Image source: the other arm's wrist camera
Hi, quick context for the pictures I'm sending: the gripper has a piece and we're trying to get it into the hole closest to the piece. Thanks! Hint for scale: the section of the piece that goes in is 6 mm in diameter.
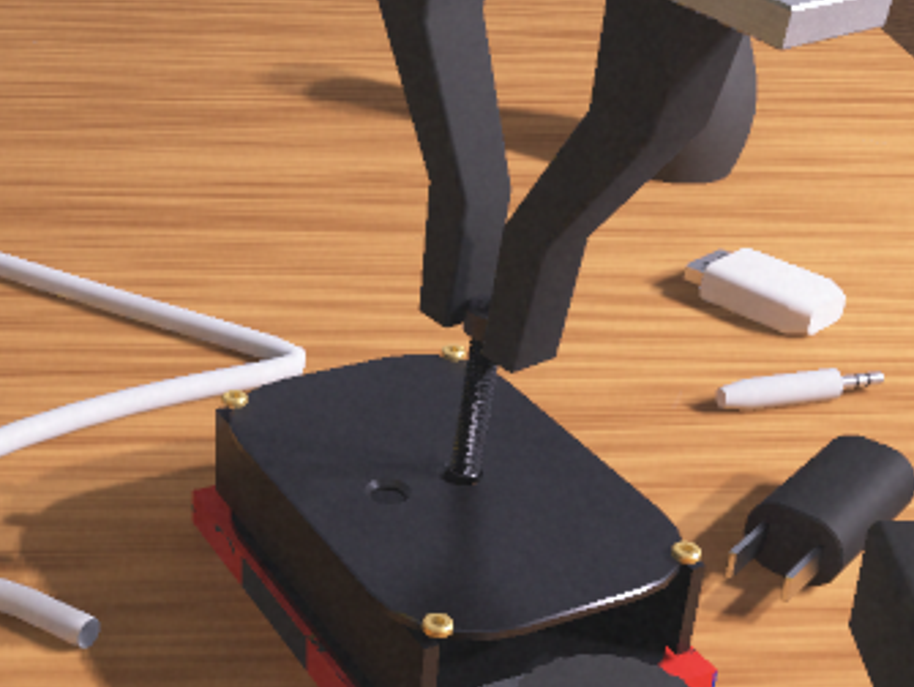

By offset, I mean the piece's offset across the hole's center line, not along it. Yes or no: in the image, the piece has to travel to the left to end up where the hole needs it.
Yes
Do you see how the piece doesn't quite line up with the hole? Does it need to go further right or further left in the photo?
It needs to go further left.
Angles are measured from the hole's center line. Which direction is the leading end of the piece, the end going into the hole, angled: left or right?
left
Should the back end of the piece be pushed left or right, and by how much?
Left, 3.6°
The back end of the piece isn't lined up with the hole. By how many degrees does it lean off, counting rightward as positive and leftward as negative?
+3.6°
